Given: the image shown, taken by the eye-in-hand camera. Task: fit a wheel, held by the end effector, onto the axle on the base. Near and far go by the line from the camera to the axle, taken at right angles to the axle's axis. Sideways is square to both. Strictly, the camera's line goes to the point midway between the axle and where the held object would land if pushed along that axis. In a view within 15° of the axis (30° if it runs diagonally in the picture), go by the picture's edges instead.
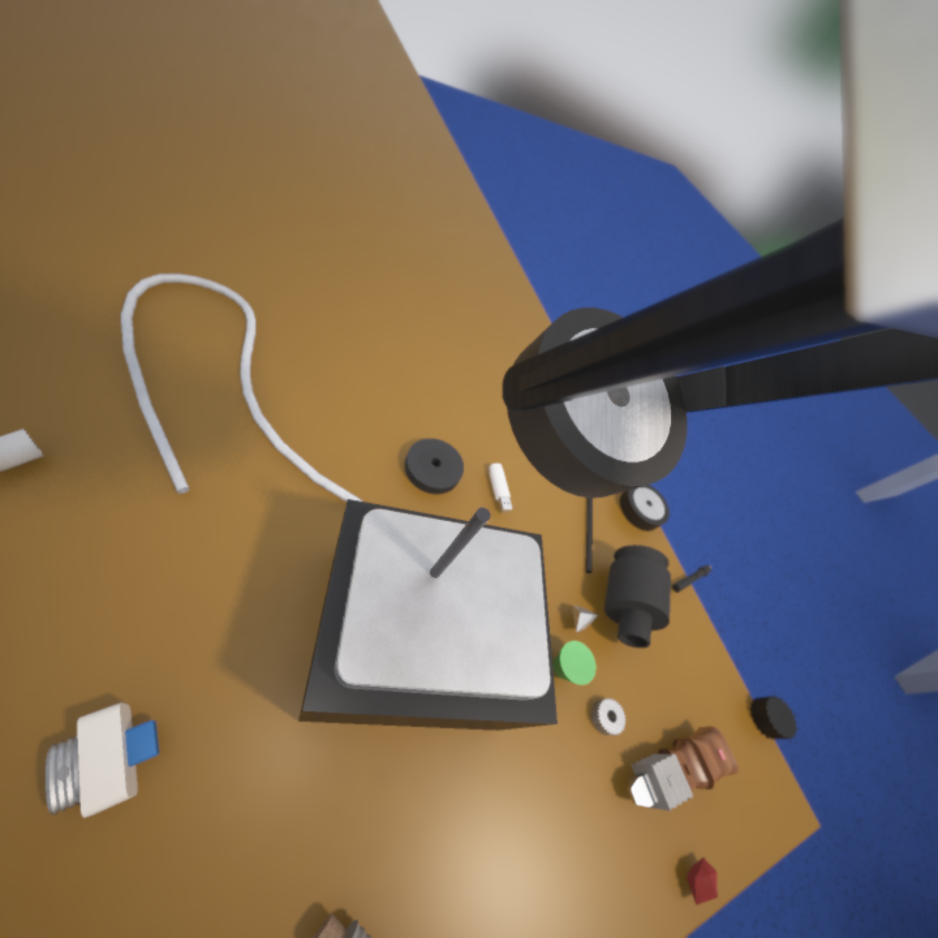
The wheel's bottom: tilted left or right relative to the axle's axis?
left
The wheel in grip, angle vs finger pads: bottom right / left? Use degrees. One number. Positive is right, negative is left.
0
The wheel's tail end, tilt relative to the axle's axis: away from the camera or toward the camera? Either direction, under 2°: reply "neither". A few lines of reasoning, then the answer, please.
Bottom at (578, 415)
10 mm back along its center line: (604, 400)
If it were straight, that would be at (600, 390)
The difference has a component of 3.9 px toward the camera
At about 2.29 px/mm, that's 3.9 / 2.29 = 1.7 mm
Its tail end leans asin(1.7 / 10) = 10° that way, so its bottom points away from the camera
So: toward
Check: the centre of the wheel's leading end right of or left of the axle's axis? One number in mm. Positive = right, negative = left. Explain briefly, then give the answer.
Bottom at (578, 415), axle at (483, 514)
Gap along the axis ≈ 63.1 mm
Pushed straight on, it lands at (490, 516)
Its miss has a component of 7.2 px right
Scale that way ≈ 2.59 px/mm
Offset = 7.2 / 2.59 = 2.8 mm
So: 2.8
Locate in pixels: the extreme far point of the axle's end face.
(487, 509)
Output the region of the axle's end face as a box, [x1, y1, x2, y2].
[476, 507, 490, 521]
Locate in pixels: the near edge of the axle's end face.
(479, 519)
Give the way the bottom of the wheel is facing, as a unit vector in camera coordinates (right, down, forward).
[-0.41, 0.25, 0.88]
